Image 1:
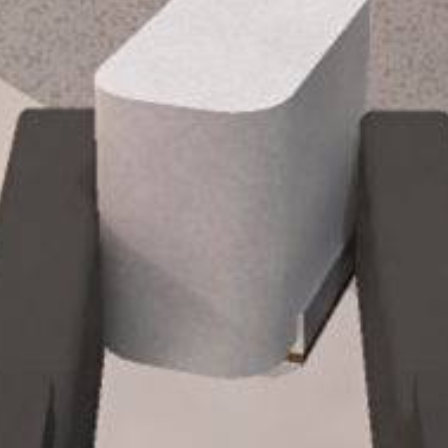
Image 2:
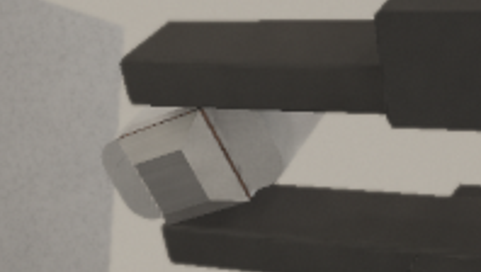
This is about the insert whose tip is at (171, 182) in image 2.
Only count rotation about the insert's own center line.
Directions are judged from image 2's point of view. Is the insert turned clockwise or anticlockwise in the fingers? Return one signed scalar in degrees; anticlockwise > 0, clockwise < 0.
+19
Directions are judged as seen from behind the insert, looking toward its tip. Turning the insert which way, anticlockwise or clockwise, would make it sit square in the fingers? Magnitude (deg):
19° anticlockwise
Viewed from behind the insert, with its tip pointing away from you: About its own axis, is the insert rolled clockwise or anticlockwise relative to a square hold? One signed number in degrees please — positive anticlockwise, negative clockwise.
-19
